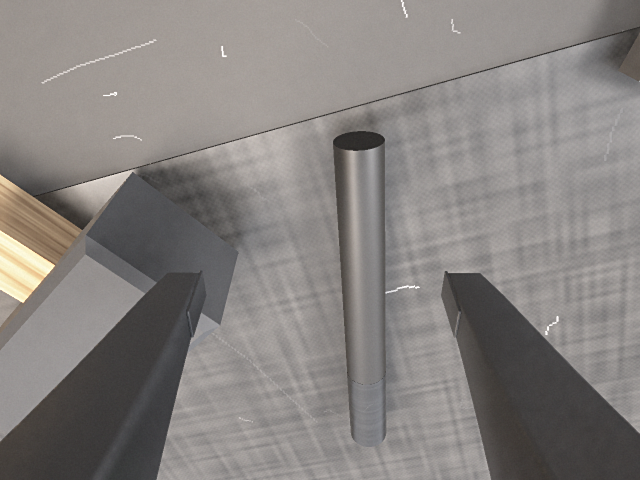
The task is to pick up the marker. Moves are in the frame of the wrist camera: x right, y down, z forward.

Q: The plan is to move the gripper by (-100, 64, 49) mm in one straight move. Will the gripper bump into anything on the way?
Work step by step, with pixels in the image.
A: Path of the gripper's tip: (323, 283) to (21, 463)
Height above the table: 61 mm to 55 mm
Nothing is in the way.
Answer: No
